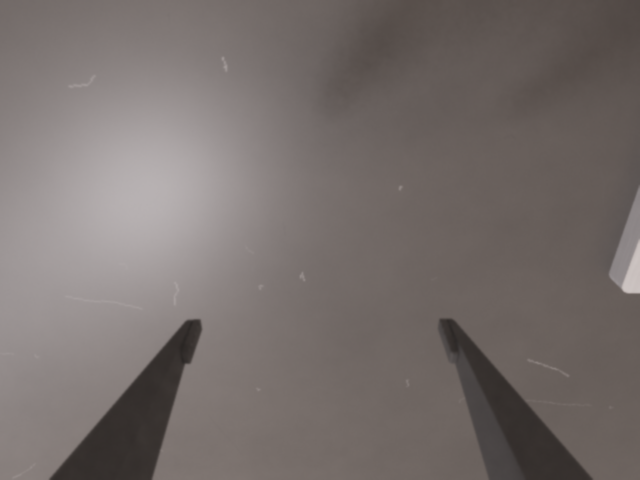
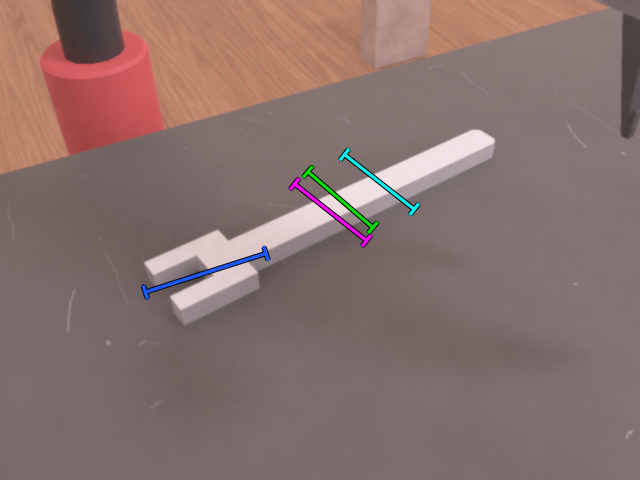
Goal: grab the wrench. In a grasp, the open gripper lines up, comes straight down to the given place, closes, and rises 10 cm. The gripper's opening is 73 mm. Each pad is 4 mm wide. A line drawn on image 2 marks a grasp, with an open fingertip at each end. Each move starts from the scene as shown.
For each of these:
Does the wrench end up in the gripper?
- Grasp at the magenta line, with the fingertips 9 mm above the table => Yes.
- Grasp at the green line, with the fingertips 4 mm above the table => Yes.
